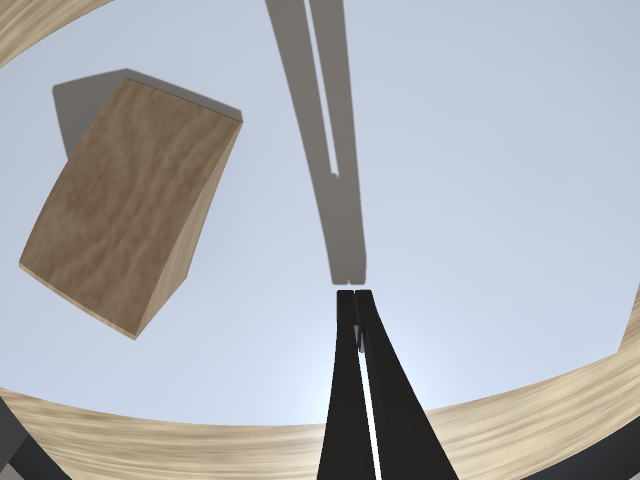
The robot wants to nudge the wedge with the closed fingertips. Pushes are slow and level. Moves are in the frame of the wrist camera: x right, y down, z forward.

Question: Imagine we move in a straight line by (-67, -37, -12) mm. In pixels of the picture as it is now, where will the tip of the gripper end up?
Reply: (162, 198)

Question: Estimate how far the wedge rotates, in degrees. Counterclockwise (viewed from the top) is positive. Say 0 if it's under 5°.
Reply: 20
